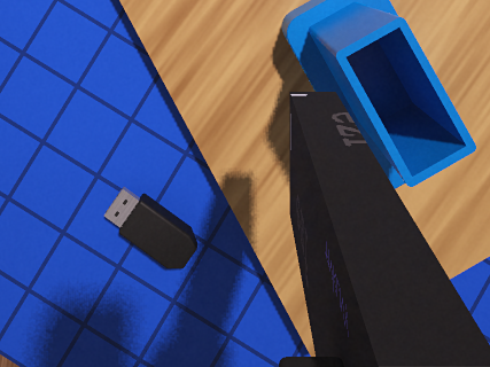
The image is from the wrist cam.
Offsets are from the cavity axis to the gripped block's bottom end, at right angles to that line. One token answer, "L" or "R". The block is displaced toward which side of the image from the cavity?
L

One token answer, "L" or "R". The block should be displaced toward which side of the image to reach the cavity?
R

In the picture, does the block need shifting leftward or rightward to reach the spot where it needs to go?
It needs shifting rightward.

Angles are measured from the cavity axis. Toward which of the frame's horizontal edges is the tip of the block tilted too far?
Toward the top edge

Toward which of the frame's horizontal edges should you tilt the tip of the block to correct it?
Toward the bottom edge

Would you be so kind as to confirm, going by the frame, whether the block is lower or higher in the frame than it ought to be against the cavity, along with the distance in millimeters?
Lower, 10.6 mm

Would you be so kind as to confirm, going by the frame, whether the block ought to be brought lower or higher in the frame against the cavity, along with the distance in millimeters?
Higher, 10.6 mm

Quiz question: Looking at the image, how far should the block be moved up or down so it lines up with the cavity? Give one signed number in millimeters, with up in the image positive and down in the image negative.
+10.6 mm

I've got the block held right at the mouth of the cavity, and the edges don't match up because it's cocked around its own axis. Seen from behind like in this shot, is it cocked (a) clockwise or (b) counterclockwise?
a

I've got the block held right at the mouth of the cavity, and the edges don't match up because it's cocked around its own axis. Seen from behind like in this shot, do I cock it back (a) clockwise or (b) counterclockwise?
b

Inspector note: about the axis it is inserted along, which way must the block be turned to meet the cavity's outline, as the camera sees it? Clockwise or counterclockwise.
counterclockwise
